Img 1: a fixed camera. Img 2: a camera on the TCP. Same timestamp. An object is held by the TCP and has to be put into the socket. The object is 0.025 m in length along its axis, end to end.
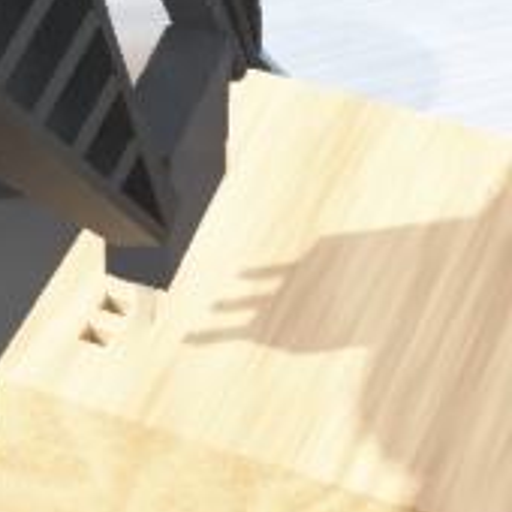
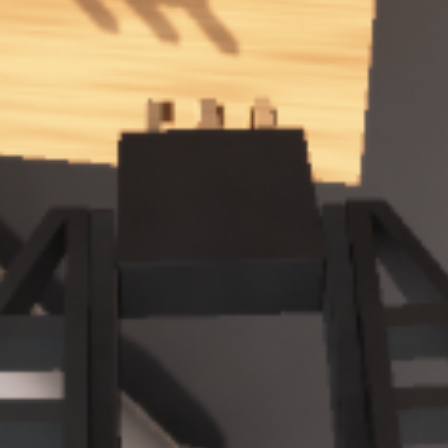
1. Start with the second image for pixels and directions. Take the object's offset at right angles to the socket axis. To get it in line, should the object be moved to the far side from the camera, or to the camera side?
To the far side from the camera, 4.4 mm.
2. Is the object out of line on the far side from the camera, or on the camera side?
On the camera side, 4.4 mm.
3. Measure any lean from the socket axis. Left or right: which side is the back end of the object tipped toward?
Right
